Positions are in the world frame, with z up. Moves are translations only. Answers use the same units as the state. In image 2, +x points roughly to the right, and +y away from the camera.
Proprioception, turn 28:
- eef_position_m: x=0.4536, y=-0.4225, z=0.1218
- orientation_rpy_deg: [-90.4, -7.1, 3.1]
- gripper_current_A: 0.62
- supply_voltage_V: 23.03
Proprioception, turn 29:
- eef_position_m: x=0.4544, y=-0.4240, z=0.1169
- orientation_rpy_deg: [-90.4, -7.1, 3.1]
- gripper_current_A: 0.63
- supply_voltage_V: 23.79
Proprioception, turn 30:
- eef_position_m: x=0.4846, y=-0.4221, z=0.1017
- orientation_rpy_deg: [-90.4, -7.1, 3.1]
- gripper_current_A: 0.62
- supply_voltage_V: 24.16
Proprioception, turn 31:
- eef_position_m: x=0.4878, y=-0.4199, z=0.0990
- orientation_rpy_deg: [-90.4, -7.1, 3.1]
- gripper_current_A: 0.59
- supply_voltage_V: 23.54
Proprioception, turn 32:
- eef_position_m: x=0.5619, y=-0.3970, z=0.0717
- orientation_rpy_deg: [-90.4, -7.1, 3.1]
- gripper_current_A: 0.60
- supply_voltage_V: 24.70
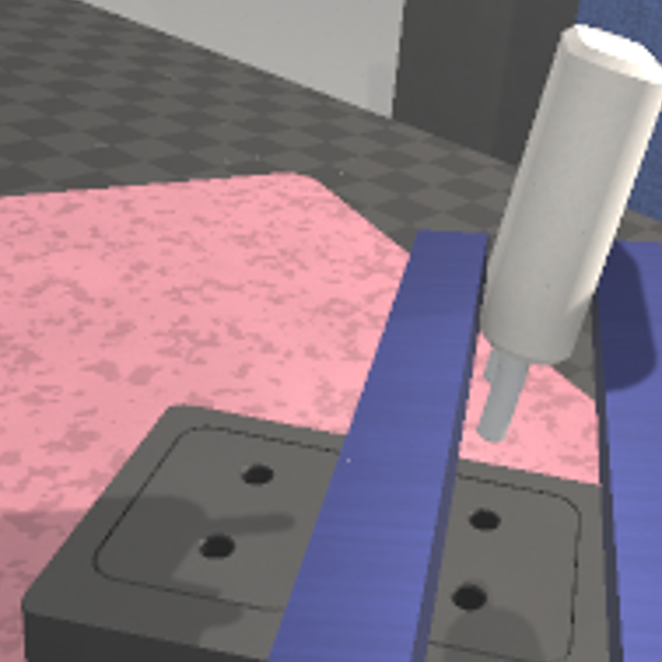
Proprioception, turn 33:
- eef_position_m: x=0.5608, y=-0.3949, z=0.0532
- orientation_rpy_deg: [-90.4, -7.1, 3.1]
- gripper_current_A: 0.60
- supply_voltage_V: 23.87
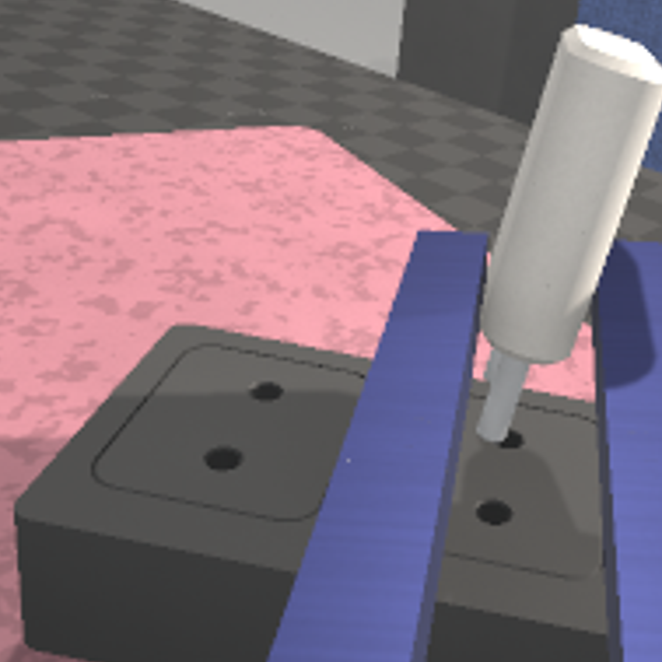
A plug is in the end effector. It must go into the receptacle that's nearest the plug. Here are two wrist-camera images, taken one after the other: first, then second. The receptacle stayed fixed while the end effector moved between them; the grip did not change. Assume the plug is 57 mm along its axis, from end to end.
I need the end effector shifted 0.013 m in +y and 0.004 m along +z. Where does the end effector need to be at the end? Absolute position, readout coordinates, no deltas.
x=0.5608, y=-0.3819, z=0.0572
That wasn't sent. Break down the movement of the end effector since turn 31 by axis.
x=0.0730, y=0.0250, z=-0.0458
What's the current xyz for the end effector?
x=0.5608, y=-0.3949, z=0.0532
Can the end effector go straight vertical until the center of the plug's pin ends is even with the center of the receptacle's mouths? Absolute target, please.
x=0.5608, y=-0.3949, z=0.0459
